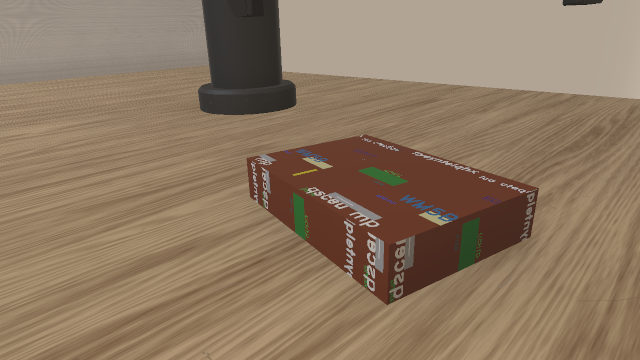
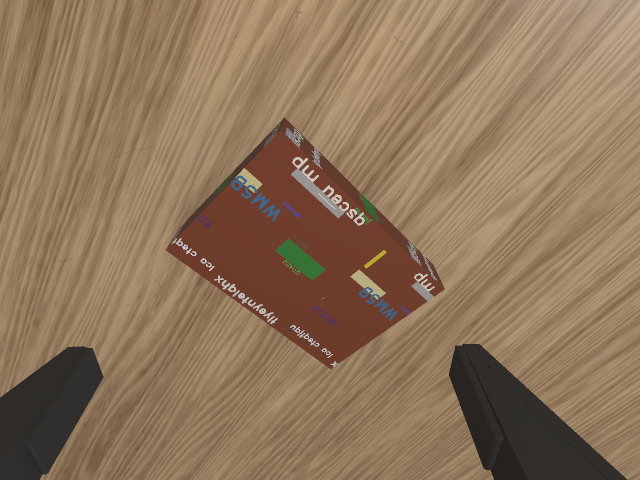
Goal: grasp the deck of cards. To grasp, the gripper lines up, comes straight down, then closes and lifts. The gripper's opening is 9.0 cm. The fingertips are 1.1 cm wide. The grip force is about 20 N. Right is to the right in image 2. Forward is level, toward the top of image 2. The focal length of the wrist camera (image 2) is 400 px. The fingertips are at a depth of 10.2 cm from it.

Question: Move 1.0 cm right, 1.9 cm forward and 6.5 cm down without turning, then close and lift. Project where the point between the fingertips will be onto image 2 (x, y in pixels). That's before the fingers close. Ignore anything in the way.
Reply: (315, 191)

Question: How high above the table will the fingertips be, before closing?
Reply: 0.6 cm

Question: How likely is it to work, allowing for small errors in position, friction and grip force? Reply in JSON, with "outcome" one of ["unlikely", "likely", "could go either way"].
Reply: {"outcome": "unlikely"}

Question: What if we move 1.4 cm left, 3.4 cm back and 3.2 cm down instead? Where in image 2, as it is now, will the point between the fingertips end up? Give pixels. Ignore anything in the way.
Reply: (250, 361)

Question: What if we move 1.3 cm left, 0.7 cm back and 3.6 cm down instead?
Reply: (247, 295)

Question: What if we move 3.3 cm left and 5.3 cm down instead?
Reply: (199, 252)

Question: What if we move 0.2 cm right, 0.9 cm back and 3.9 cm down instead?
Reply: (291, 295)

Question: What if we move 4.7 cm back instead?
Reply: (284, 468)

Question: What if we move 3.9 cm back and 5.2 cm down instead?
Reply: (291, 333)
